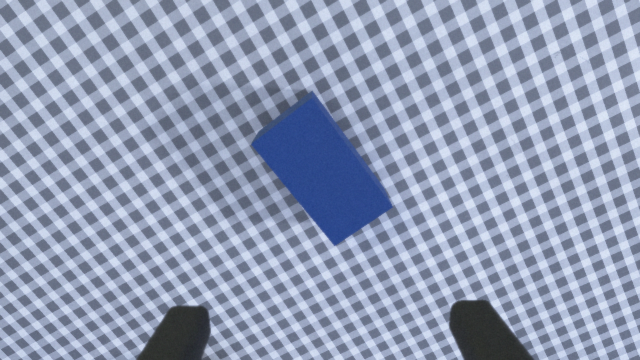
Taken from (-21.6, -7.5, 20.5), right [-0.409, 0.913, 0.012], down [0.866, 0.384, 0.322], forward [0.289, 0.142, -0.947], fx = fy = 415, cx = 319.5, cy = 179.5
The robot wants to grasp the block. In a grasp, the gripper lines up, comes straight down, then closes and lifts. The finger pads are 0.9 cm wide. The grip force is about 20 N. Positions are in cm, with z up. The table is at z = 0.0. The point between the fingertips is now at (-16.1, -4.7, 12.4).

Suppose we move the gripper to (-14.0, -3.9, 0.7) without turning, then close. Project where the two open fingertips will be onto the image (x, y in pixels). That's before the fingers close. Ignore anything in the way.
(264, 211) and (372, 209)

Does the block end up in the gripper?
No.
